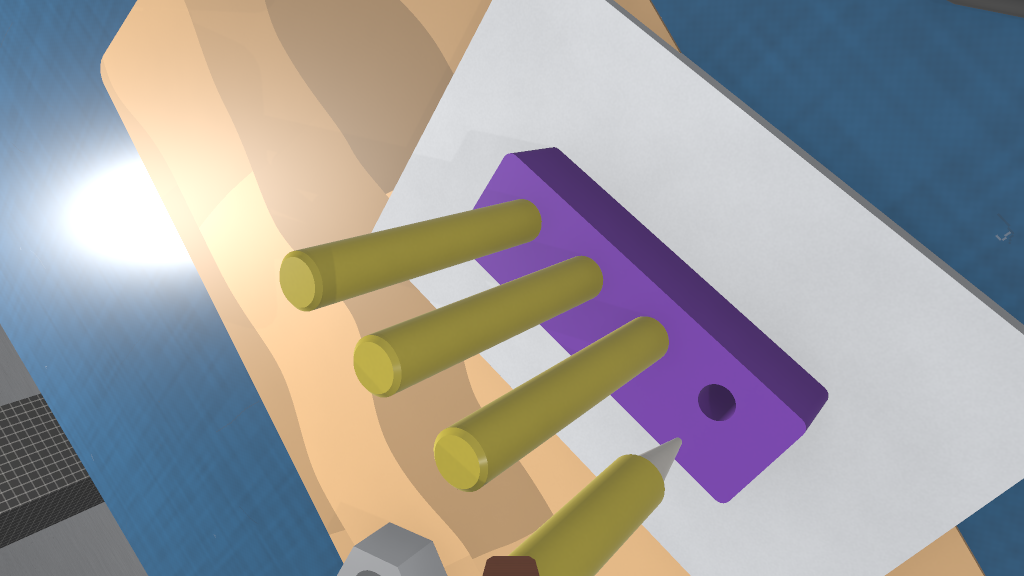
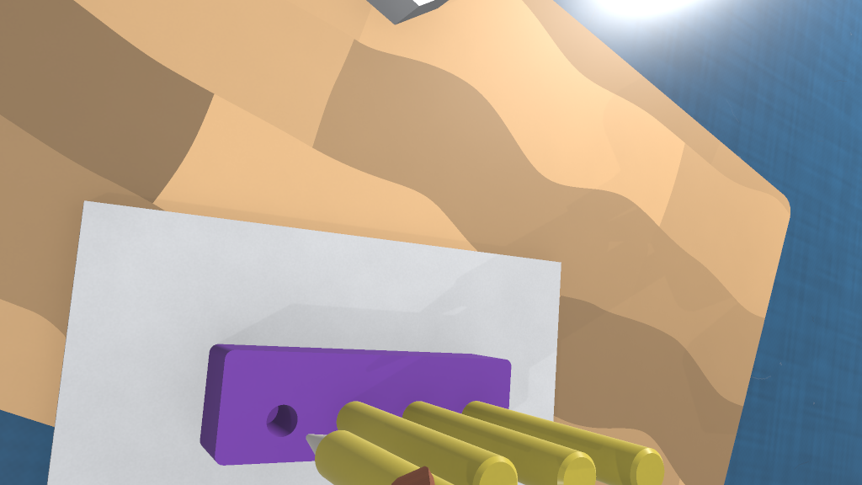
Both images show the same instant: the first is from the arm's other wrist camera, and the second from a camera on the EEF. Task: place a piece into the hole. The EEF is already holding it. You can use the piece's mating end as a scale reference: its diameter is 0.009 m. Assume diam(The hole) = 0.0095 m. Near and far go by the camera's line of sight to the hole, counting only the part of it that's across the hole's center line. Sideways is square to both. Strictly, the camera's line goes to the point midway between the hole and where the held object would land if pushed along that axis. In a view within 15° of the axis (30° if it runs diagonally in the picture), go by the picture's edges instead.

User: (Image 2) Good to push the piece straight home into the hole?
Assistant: Yes. It's lined up and straight, so push it straight in.
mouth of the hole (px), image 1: [716, 402]
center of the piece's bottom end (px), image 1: [678, 441]
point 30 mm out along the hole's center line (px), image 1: [668, 449]
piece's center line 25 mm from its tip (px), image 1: [628, 490]
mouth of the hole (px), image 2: [282, 420]
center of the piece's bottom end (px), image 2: [309, 437]
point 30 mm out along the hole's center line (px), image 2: [316, 441]
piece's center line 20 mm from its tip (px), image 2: [336, 454]
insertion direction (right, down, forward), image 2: [-0.49, 0.06, 0.87]
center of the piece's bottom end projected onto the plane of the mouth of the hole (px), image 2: [281, 420]
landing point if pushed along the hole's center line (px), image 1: [717, 403]
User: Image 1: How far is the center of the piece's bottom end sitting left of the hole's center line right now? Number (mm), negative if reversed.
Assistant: -0.2
